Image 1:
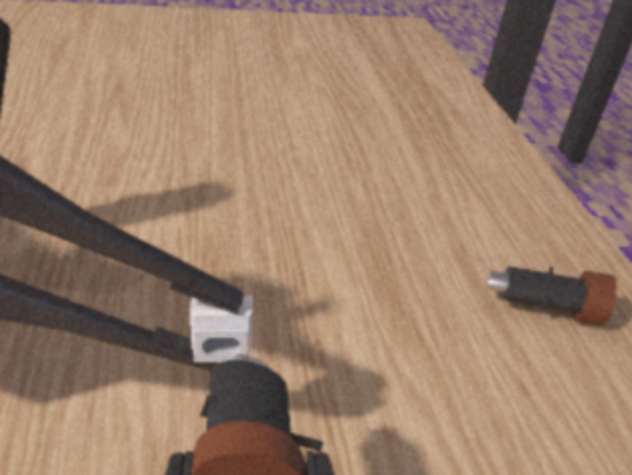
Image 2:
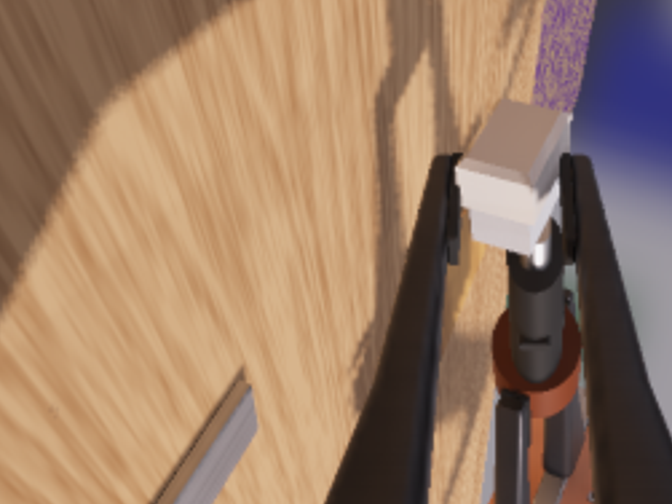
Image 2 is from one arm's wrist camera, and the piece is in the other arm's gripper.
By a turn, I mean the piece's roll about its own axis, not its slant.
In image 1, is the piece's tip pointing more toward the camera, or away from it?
away
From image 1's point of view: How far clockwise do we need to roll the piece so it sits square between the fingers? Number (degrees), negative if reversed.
-19
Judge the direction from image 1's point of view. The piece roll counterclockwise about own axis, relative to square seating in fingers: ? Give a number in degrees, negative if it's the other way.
-19
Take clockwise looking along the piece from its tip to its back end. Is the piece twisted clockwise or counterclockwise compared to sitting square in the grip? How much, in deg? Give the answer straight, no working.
19 degrees counterclockwise
